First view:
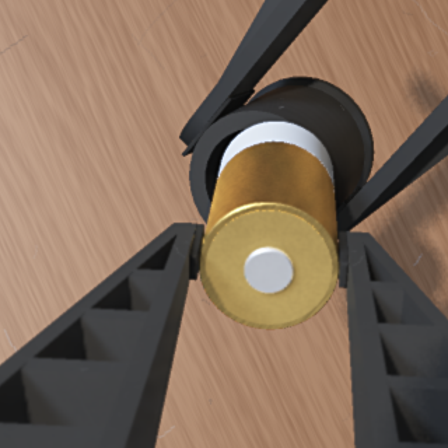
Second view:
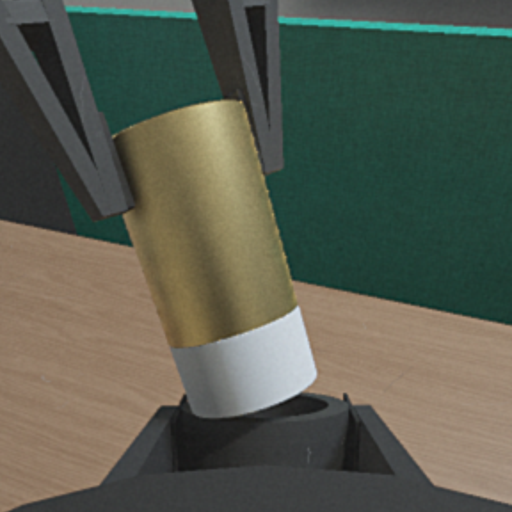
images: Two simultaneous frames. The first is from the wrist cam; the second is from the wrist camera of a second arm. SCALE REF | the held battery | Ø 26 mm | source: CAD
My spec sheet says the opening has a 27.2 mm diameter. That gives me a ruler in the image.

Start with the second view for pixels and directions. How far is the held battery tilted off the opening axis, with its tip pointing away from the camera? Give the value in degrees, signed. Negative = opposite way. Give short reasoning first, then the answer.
If it were straight, the held battery would be seen about 80° from end-on
It's seen about 73° from end-on
Its back end leans 80 - 73 = 7° toward the camera, so its tip points away from the camera
So: +7
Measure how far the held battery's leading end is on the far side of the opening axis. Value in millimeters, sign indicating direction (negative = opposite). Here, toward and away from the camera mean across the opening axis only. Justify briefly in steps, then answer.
The second view: tip at (254, 391), opening at (264, 403)
The first view: tip at (276, 175), opening at (258, 184)
Let g be the gap along the axis, d the offset away from the second view's camera, and s the offset to the right in the second view
s ≈ -2.3 mm
In the second view it looks 2.5 mm out along the axis: 0.98 g + 0.19 d = 2.5
In the first view it looks -4.7 mm out along the axis: 0.44 g + 0.88 d + 0.16 s = -4.7
Solving: g = 3.9 mm, d = -6.9 mm
So: -6.9
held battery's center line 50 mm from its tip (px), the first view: (269, 268)
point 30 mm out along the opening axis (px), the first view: (208, 223)
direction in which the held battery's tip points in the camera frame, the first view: [0.00, -0.42, 0.91]
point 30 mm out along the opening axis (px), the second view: (264, 259)
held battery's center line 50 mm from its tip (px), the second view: (171, 127)
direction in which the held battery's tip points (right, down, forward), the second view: [0.29, 0.91, 0.30]
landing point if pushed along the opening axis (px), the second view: (254, 410)
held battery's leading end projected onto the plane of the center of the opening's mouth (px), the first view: (282, 170)
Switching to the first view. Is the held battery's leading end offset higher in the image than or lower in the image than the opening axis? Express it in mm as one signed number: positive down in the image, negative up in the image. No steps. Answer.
-3.9
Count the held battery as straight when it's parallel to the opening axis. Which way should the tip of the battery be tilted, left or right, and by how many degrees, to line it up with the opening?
Right, 17 degrees
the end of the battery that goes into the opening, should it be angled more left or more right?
right
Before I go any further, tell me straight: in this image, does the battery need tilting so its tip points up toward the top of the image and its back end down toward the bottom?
No
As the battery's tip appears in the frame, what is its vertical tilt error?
Tip tilted up
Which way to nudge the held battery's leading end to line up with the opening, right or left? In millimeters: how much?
left, 6.1 mm
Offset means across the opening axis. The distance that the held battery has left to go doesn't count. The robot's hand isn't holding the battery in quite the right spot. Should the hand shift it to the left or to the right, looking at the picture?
It should shift it to the left.
